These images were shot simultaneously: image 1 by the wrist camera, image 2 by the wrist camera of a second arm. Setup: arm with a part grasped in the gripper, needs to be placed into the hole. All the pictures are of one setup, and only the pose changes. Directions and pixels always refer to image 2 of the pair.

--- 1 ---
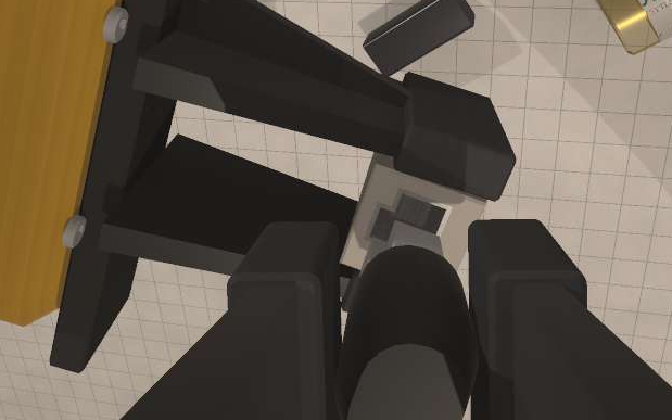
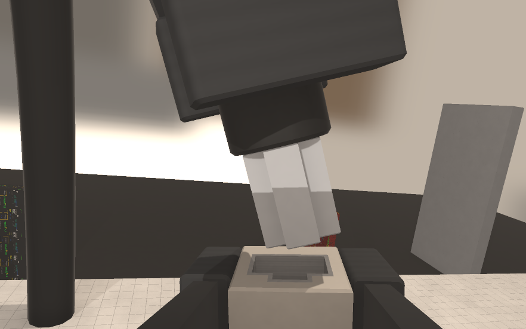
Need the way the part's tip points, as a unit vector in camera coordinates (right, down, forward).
[0.24, 0.96, 0.15]

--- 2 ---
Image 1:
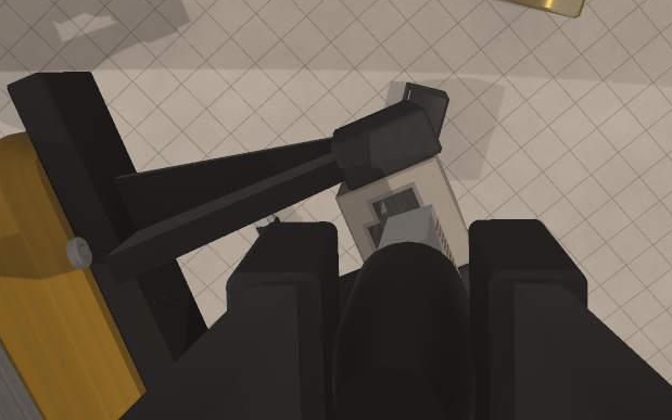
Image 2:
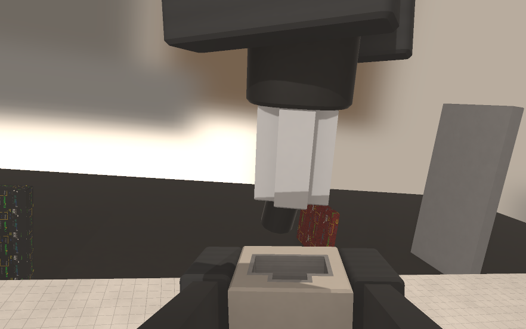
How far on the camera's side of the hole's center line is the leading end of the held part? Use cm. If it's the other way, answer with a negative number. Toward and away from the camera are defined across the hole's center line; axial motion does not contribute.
-0.25
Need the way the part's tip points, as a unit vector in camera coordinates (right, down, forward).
[-0.05, 0.94, 0.33]

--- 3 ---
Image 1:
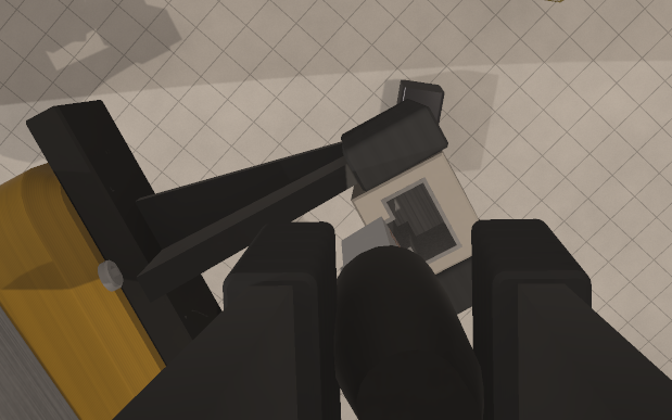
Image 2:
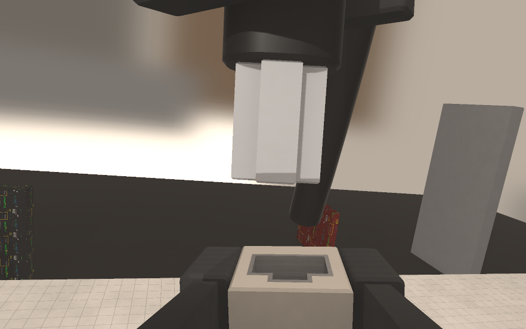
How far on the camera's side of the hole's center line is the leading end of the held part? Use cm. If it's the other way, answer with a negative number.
0.61
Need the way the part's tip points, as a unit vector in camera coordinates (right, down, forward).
[-0.05, 0.99, 0.11]

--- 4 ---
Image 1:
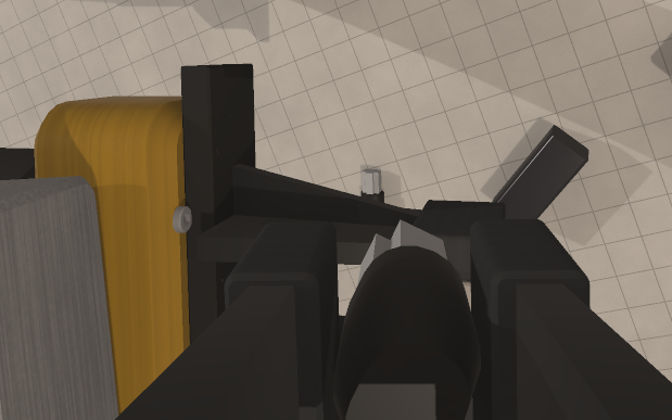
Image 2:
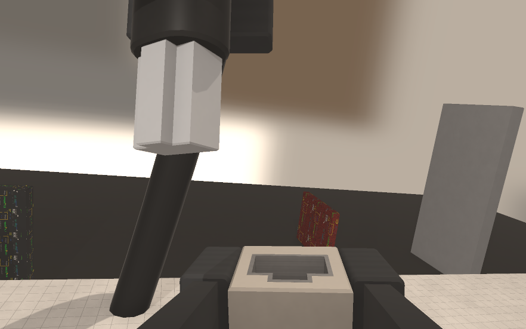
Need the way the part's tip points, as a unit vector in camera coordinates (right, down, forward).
[-0.02, 1.00, -0.10]

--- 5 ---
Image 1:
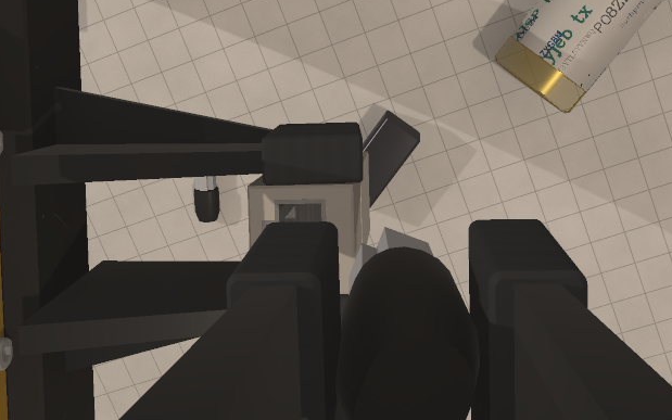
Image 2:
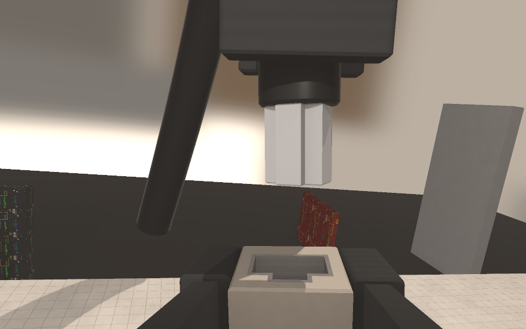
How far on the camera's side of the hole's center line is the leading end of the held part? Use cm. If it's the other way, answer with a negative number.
-1.47
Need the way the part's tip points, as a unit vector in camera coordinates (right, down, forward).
[0.01, 0.99, 0.10]
